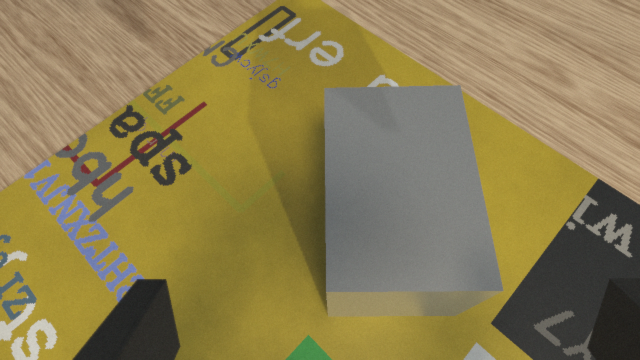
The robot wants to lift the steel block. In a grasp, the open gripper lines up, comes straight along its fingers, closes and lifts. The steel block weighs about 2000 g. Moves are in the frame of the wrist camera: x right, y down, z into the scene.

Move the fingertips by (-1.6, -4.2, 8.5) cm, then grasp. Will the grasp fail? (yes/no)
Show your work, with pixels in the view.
Open fingertips: (211, 143) and (413, 141)
Their height above the table: 4.3 cm
Way in: a finger hits the steel block at (441, 186).
Answer: yes

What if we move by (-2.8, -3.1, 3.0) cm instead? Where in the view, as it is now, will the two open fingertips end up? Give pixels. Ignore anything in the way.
(113, 166) and (418, 163)

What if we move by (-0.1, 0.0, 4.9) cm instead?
(227, 262) and (487, 262)

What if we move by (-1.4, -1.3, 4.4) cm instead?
(180, 223) and (450, 222)

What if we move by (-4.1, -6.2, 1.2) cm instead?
(16, 31) and (377, 24)
